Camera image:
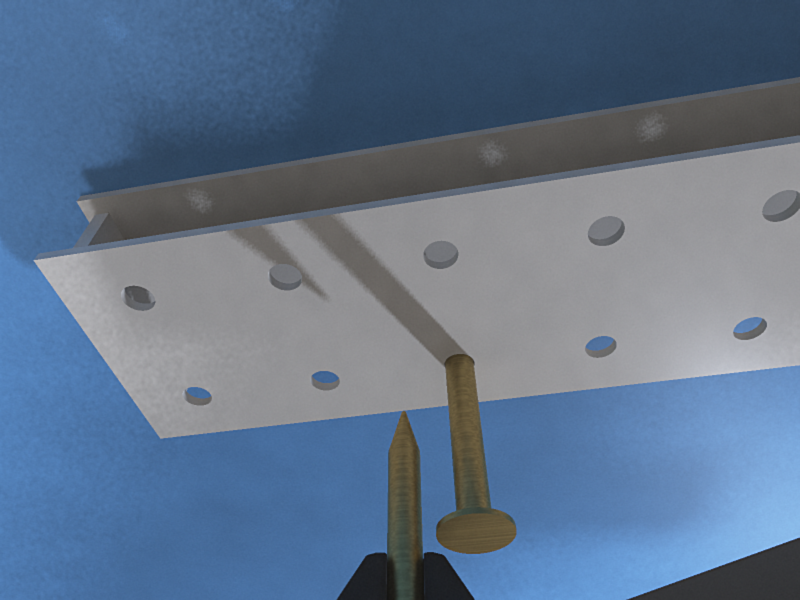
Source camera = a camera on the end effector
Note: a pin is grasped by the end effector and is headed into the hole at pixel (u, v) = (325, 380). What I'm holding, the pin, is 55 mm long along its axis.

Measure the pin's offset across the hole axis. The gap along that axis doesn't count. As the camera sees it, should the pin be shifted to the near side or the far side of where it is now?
the far side
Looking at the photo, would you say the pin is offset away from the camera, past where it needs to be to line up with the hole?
No
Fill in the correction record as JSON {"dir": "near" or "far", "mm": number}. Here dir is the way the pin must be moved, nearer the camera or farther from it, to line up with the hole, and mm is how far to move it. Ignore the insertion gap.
{"dir": "far", "mm": 4}
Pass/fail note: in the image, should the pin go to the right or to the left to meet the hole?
To the left
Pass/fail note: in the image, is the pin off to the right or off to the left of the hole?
Off to the right
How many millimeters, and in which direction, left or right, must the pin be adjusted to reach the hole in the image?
16 mm, left
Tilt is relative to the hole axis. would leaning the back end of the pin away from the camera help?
no
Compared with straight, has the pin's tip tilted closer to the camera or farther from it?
Closer to the camera.
